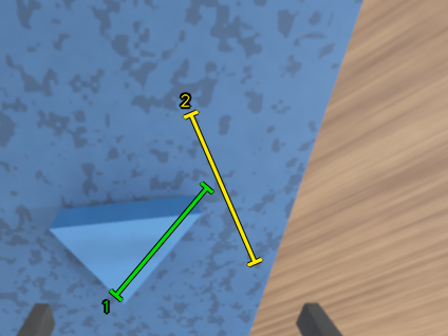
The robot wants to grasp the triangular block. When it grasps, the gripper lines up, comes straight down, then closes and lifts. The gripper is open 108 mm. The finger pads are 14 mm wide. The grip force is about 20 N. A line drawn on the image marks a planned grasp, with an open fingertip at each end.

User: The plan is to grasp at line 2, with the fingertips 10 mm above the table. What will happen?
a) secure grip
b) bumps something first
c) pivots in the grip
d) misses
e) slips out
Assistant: d
